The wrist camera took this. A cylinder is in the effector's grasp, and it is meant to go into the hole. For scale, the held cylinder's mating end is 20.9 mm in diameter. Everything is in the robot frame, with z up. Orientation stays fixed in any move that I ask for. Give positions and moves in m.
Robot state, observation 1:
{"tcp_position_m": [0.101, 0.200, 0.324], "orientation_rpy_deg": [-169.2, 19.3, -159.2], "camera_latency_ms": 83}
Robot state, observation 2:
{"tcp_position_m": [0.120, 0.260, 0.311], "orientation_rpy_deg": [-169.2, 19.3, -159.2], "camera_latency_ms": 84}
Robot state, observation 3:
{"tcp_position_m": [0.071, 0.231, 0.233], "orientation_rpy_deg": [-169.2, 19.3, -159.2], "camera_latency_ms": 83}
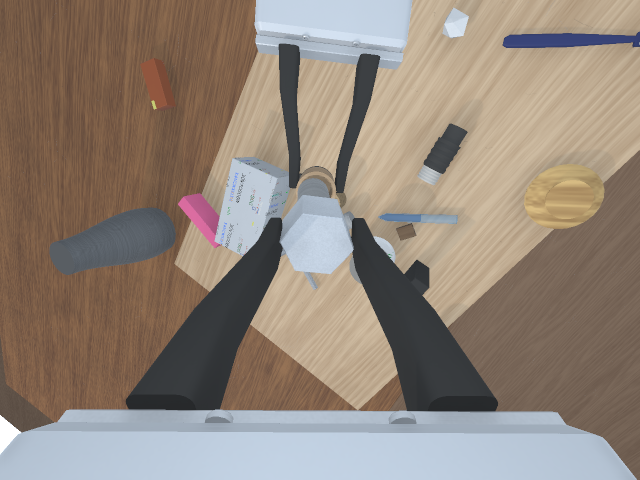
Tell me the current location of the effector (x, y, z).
[0.071, 0.231, 0.233]
